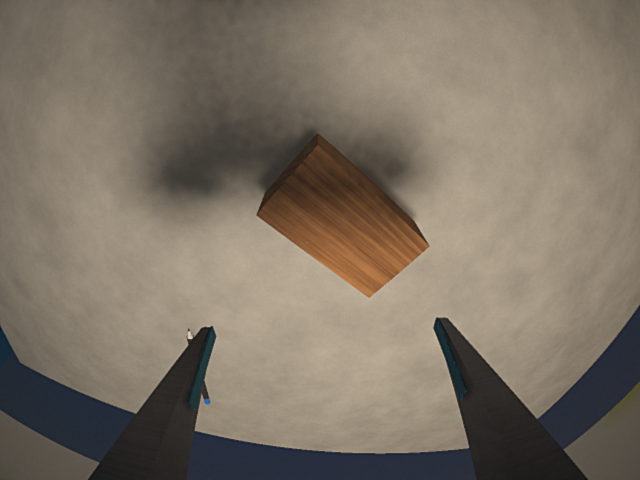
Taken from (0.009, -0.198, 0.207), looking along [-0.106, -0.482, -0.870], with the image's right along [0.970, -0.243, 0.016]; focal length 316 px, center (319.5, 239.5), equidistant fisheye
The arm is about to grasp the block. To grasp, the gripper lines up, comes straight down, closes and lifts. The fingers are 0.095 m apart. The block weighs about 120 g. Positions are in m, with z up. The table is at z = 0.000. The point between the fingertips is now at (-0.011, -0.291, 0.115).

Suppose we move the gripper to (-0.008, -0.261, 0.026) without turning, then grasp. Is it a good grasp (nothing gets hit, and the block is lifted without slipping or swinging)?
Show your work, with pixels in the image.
Open fingertips: (237, 190) and (390, 184)
Their height above the table: 0.026 m
Way in: clear.
The fingers overlap it by 0.011 m from their tips.
They meet a corner or a slope.
That's too steep for friction to hold.
Answer: No.

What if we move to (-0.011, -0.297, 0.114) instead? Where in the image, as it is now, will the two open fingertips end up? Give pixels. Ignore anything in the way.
(220, 338) and (433, 330)

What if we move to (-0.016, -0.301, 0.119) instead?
(212, 352) and (425, 345)
